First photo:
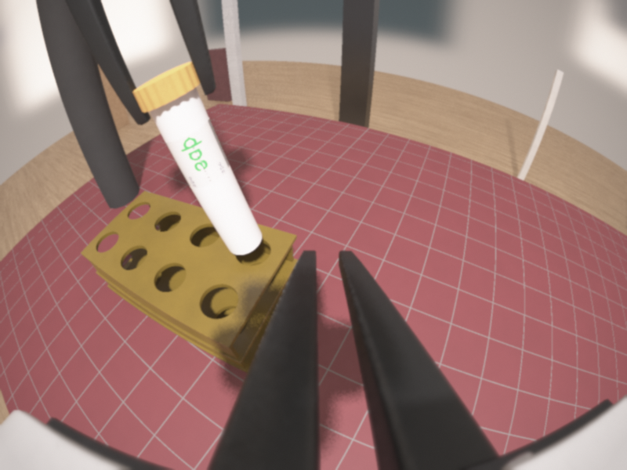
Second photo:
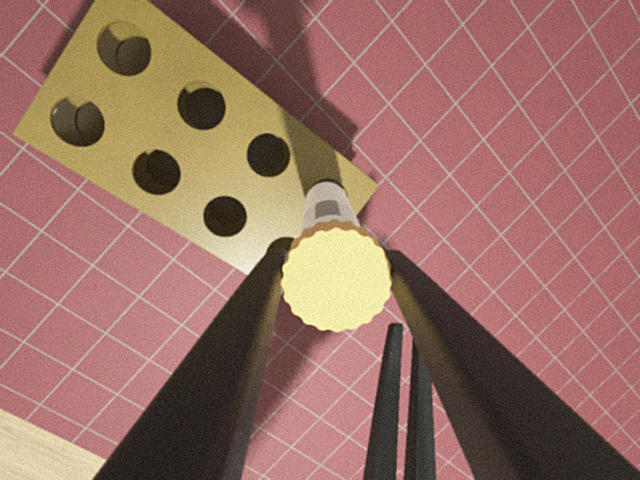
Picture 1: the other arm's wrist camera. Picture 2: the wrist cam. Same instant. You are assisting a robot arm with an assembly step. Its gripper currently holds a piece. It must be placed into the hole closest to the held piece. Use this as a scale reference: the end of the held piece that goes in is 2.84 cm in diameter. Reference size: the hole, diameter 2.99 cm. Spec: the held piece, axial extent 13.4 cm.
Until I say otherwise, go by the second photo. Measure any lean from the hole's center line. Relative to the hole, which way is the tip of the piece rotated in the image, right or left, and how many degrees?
Right, 11 degrees

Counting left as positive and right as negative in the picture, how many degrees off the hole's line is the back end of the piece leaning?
11°

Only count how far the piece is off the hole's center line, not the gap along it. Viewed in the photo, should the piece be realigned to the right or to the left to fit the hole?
Right

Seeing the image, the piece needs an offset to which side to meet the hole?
The right

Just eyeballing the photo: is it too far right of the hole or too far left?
It's too far left.
